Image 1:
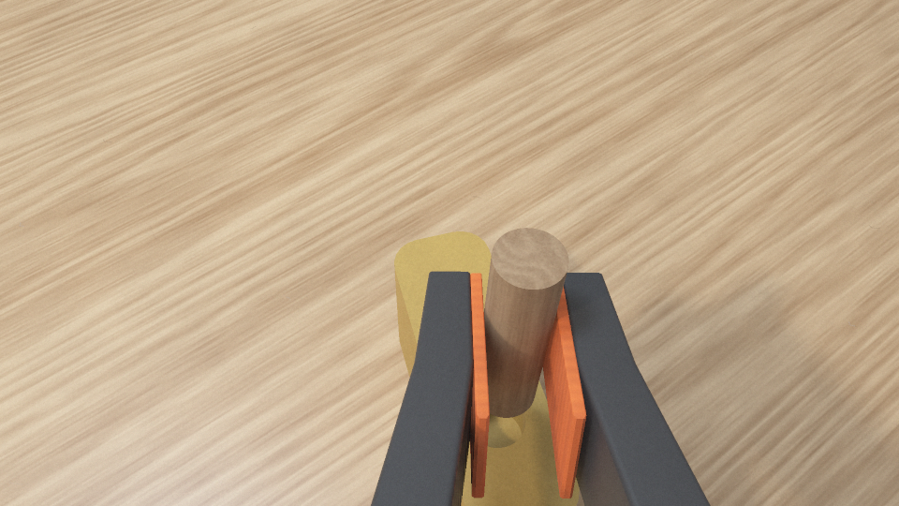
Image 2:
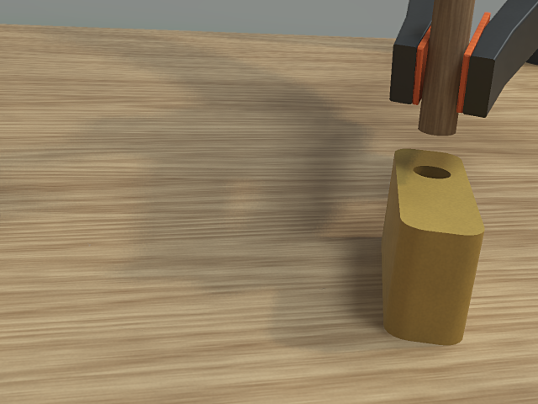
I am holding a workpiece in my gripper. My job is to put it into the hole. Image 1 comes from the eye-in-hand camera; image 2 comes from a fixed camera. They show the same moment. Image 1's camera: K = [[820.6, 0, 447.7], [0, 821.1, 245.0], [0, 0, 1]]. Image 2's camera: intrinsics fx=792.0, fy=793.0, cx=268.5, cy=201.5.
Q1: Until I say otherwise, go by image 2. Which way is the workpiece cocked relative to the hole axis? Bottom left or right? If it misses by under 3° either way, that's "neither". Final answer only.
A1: neither

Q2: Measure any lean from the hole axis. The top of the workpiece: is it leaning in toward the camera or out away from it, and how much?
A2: In toward the camera, 1.8 degrees

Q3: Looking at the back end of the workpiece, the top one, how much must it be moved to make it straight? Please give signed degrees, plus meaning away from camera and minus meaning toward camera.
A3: +1.8°
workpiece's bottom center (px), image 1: (504, 389)
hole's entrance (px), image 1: (496, 420)
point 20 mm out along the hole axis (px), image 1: (502, 376)
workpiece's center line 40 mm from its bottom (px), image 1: (527, 269)
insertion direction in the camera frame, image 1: [-0.02, 0.59, 0.81]
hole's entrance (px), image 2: (431, 172)
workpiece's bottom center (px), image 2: (436, 130)
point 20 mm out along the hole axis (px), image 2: (441, 114)
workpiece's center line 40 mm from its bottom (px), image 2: (453, 5)
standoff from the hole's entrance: 14.5 mm
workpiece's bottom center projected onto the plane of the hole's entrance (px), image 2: (429, 171)
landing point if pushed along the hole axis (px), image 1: (499, 420)
